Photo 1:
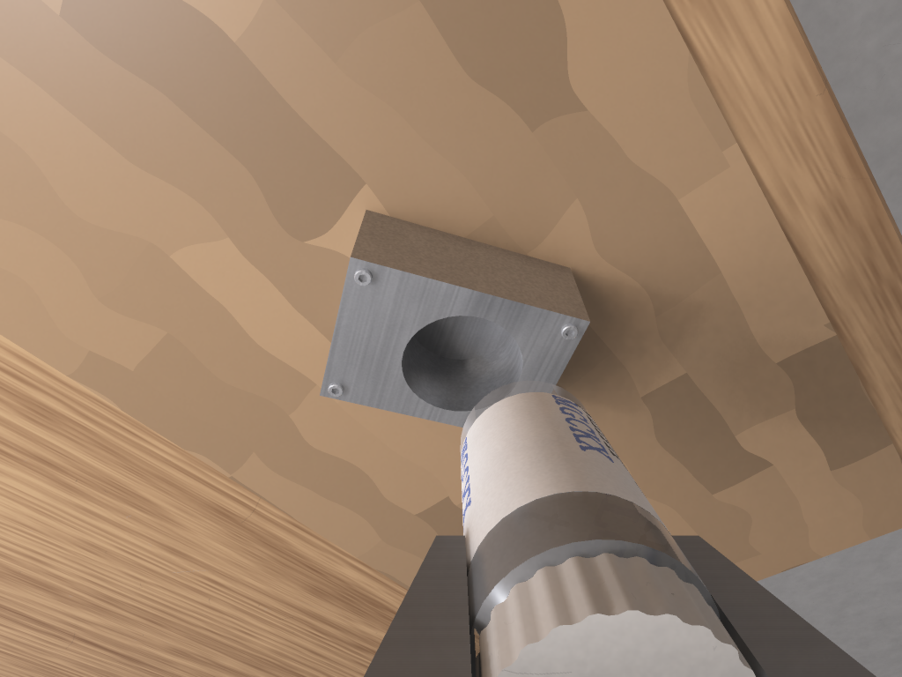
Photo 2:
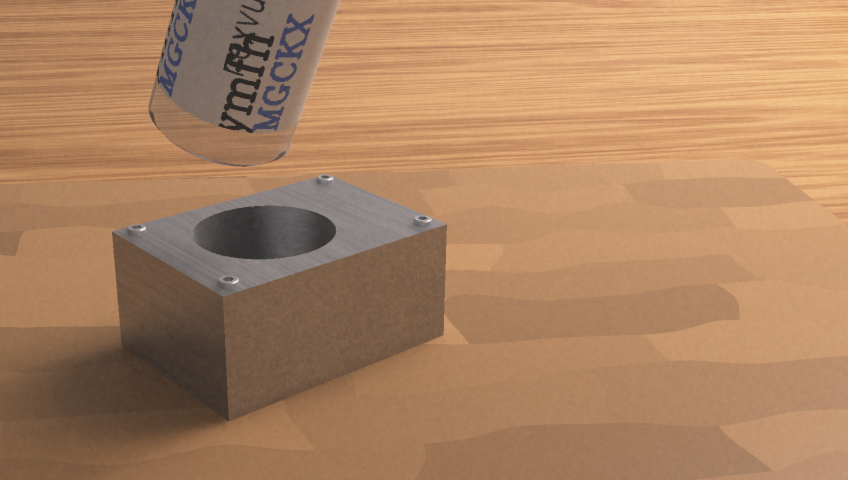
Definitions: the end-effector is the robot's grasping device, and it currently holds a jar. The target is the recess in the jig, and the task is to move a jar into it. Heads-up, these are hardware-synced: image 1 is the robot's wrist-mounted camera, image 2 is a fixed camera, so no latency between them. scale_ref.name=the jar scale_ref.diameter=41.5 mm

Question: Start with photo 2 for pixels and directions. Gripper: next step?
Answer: Swing the jar's tail end 17° to the left and 14° away from the viewer, pivoting on its leading end. Shift the jar 1.21 cm to the right and 1.54 cm away from the viewer. Then slide it straight in.
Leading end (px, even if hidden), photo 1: [527, 442]
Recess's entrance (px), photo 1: [462, 366]
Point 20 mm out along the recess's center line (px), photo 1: [463, 403]
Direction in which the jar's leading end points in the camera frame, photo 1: [0.00, -0.23, 0.97]
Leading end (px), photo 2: [219, 128]
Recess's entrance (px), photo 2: [264, 231]
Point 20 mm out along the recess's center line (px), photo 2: [262, 170]
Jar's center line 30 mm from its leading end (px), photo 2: [246, 36]
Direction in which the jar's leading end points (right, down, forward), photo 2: [-0.34, 0.78, 0.53]
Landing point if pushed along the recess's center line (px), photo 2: [225, 251]
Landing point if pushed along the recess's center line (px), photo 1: [515, 365]
